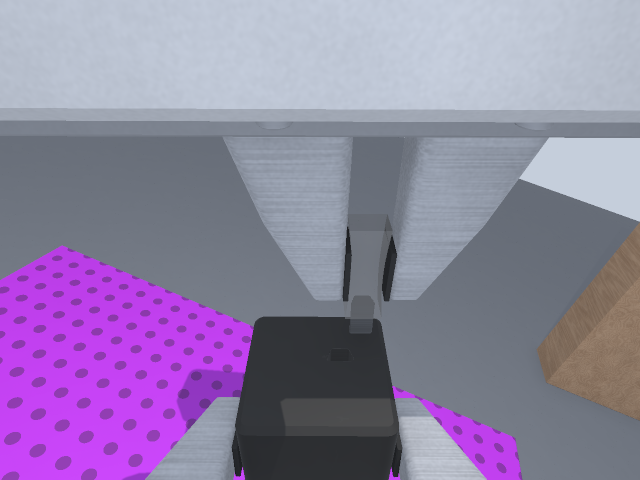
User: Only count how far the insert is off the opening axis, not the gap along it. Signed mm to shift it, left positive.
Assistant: 4 mm
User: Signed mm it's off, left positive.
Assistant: -4 mm
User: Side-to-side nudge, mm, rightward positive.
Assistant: -4 mm
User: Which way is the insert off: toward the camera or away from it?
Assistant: Away from the camera, 8 mm.
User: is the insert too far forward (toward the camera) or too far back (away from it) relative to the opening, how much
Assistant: too far back, 8 mm
